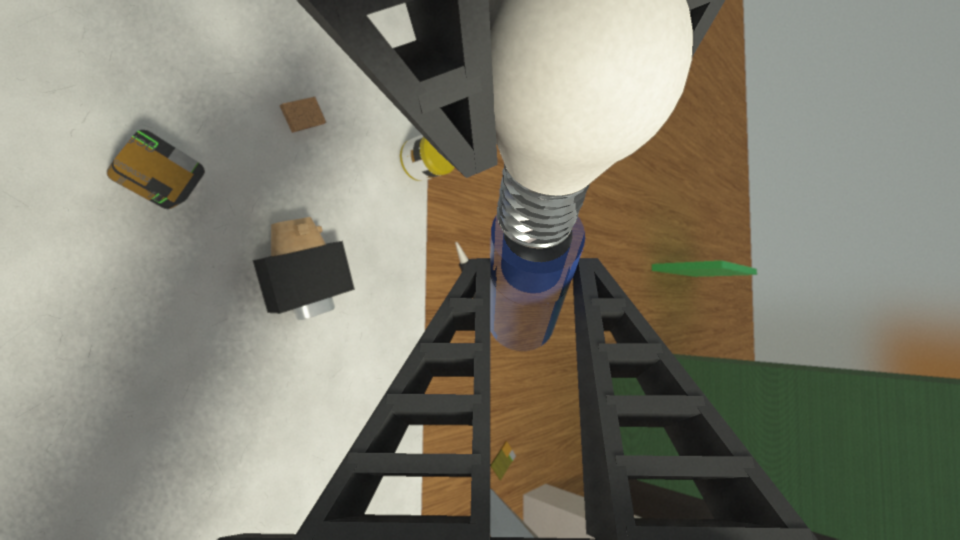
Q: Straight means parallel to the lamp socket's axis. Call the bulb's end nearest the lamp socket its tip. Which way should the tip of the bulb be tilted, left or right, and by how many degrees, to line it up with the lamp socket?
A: Right, 3 degrees

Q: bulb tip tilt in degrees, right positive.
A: -3

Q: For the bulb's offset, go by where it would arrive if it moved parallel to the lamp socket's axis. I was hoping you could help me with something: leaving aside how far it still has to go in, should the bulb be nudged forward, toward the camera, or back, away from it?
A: back

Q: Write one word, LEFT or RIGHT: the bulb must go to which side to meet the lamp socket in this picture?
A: RIGHT

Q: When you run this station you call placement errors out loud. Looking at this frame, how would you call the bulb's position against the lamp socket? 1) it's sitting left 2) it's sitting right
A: 1

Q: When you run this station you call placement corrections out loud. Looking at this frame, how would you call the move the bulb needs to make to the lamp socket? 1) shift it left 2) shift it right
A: 2

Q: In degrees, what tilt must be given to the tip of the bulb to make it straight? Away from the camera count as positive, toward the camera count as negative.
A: +3°
